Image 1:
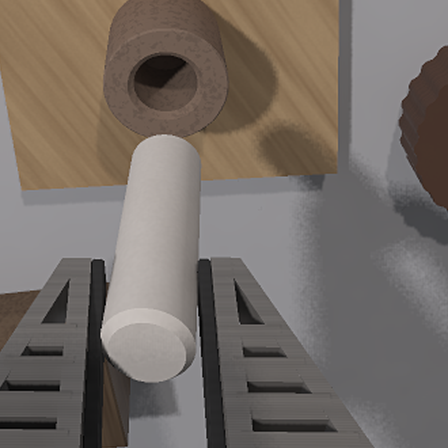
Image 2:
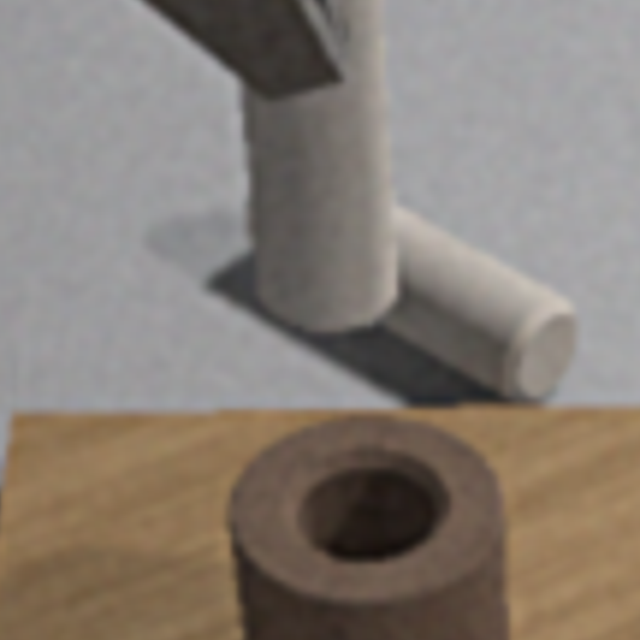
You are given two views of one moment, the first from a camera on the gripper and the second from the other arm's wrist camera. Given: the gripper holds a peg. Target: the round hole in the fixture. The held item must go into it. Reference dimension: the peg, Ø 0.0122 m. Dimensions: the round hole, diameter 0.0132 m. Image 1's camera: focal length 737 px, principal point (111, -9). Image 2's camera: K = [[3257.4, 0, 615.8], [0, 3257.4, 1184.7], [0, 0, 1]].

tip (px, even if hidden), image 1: (166, 160)
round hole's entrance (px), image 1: (165, 86)
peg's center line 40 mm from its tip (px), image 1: (147, 345)
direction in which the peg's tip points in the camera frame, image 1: [0.13, -0.37, 0.92]
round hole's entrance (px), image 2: (366, 504)
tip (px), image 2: (329, 299)
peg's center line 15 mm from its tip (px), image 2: (317, 147)
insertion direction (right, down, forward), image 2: [0.00, 0.59, 0.81]
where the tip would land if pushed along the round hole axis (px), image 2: (346, 502)
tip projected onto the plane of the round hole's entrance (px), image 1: (164, 94)
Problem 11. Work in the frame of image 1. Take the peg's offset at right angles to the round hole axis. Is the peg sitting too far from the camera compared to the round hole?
Yes
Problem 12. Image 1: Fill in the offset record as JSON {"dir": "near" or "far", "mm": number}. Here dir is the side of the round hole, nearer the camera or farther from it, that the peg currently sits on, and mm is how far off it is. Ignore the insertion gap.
{"dir": "far", "mm": 2}
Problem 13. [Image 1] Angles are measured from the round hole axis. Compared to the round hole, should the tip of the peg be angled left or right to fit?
Left.
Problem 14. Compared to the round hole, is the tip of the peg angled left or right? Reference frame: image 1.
Right.
